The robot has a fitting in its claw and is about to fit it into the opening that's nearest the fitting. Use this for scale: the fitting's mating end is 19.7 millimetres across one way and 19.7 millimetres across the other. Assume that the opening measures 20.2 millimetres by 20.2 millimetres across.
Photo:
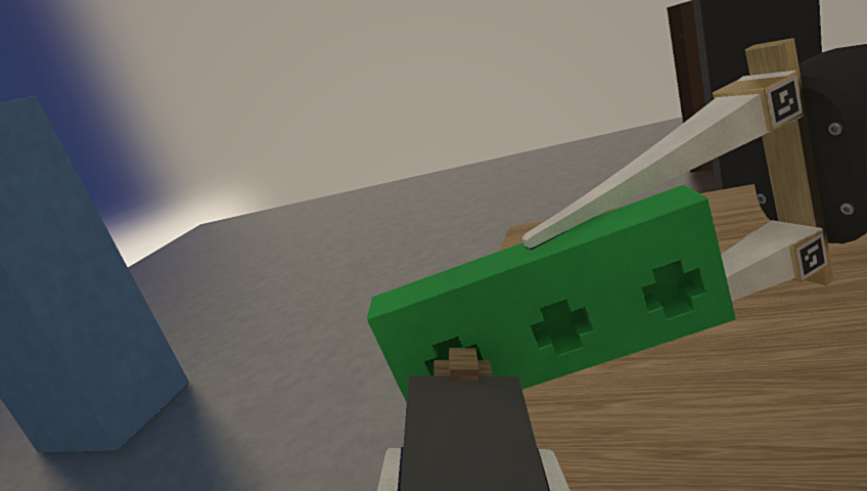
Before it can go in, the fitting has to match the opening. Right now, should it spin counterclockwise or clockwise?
counterclockwise
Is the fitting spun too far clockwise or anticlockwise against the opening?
clockwise
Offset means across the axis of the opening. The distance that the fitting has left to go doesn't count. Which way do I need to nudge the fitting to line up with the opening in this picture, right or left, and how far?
Left, 2 mm
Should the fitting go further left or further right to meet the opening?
left
